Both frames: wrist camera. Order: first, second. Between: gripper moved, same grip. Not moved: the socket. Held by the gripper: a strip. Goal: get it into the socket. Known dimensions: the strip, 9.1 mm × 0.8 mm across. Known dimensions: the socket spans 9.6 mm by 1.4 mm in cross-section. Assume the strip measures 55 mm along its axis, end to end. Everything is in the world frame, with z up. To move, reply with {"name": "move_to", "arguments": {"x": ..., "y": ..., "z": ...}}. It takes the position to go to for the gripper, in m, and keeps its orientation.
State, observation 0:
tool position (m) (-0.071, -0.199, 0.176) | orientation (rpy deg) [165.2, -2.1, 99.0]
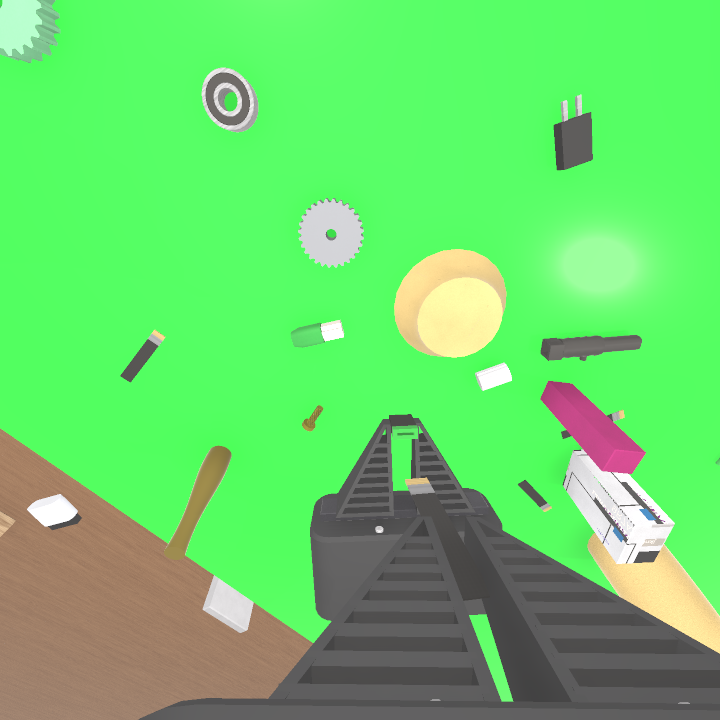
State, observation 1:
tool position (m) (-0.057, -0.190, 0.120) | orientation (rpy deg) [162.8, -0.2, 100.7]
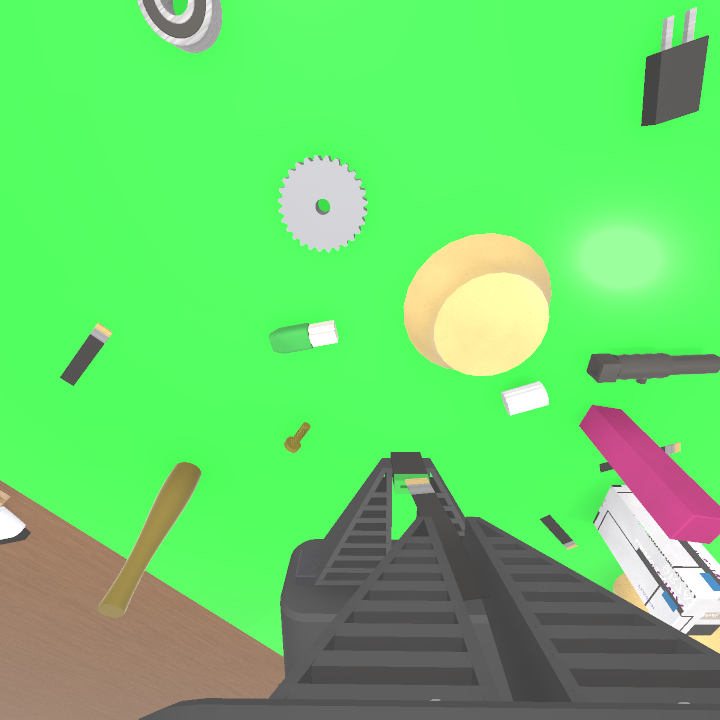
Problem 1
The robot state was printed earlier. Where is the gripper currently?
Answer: (-0.057, -0.190, 0.120)
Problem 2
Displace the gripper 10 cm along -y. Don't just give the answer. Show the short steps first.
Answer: Now at (-0.057, -0.190, 0.120)
Move by (0.000, -0.100, 0.000)
x: -0.057 + 0.000 = -0.057
y: -0.190 - 0.100 = -0.290
z: 0.120 + 0.000 = 0.120
Final answer: {"name": "move_to", "arguments": {"x": -0.057, "y": -0.290, "z": 0.120}}
